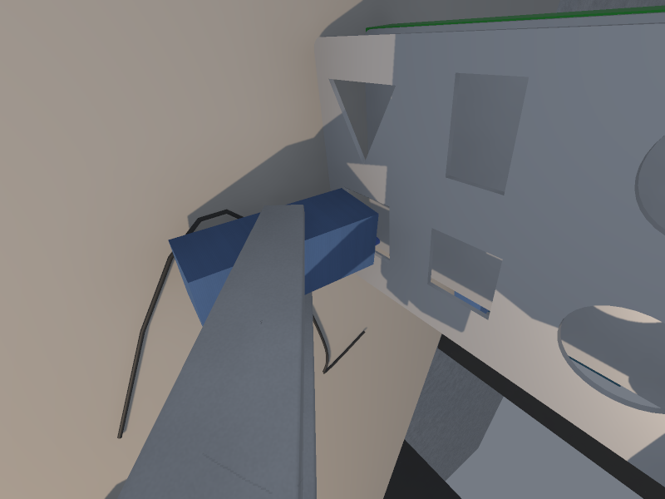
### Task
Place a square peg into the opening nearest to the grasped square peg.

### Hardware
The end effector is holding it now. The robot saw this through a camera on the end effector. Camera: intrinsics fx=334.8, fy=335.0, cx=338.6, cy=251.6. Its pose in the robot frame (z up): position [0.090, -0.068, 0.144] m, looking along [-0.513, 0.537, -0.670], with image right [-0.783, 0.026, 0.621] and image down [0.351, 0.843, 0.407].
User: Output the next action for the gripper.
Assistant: Tilt the square peg's rear end 6° down in the image, pivoting on its tip. Twist it 5° counterclockwise, as seen from its rear end. Move the square peg 1.6 mm down in the image and 2.1 mm towards the camera. Then slide it straight in.

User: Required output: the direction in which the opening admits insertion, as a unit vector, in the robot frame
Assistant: [-1.00, -0.09, 0.00]

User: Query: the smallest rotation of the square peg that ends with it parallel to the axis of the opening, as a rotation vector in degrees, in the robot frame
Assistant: [0, -5, 4]
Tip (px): (357, 226)
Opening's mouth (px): (366, 224)
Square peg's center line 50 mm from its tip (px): (269, 258)
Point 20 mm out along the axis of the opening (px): (336, 240)
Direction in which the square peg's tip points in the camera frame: [0.83, -0.33, 0.45]
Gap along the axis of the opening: 3.8 mm
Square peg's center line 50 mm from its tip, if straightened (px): (274, 268)
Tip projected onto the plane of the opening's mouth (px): (363, 223)
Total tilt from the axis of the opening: 6°
